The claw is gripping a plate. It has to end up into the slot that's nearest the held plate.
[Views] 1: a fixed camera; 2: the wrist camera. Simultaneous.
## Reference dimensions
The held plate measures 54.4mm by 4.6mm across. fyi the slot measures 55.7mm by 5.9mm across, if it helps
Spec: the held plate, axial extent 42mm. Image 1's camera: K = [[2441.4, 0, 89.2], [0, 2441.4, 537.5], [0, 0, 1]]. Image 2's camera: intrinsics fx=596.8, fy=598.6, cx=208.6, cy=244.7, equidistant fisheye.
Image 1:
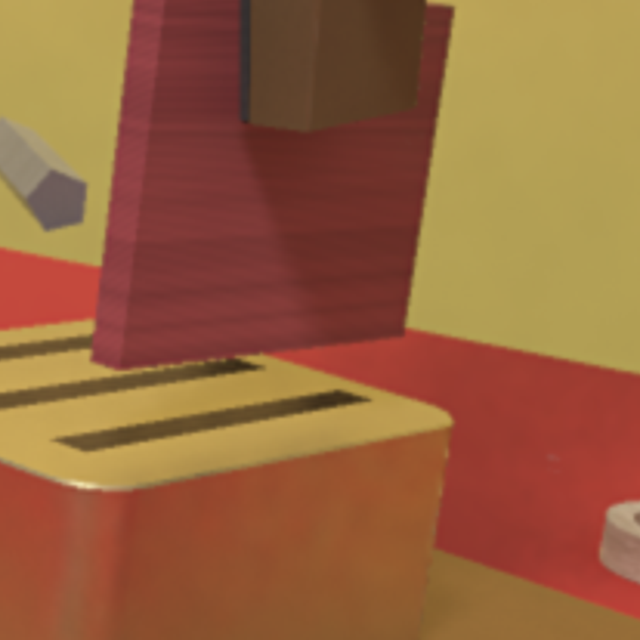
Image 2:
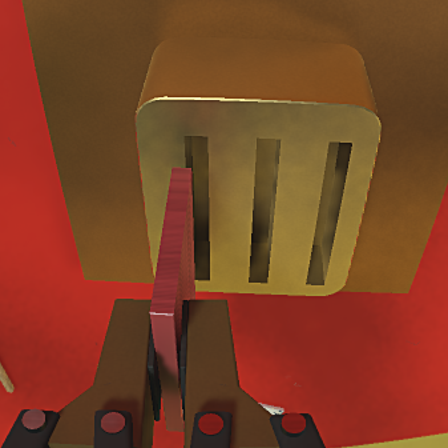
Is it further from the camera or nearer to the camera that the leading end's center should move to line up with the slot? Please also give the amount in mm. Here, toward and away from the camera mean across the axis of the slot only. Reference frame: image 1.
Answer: 0.7 mm further
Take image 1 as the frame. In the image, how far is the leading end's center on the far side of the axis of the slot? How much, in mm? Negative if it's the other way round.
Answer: -0.7
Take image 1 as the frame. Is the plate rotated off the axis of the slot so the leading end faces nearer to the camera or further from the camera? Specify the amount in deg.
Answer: 0.8 deg nearer
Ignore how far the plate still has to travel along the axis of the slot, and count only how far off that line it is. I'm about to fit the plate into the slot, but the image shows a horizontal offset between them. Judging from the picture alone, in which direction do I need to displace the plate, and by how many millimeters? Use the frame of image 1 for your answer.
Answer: Left, 3.1 mm.
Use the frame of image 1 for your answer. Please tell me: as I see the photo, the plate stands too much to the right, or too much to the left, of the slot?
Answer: Too much to the right
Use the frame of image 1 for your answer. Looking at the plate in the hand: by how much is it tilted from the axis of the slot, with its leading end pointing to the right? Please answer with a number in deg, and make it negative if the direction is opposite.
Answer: -0.3
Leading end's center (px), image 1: (256, 349)
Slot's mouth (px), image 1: (221, 418)
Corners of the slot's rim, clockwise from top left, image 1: (48, 439), (339, 389), (375, 400), (85, 452)
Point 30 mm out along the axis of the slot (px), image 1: (253, 176)
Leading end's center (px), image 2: (185, 244)
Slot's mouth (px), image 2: (198, 216)
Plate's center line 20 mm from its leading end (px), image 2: (178, 304)
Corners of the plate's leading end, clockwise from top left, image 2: (172, 166), (191, 167), (195, 304), (180, 303)
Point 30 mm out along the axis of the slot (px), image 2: (189, 303)
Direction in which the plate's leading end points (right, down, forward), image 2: [0.06, -0.74, 0.67]
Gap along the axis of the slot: 9.3 mm
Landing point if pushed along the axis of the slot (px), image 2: (188, 219)
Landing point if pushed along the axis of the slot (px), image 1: (246, 423)
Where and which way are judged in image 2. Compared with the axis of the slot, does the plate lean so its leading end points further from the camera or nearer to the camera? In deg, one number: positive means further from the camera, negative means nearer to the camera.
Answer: -0.8
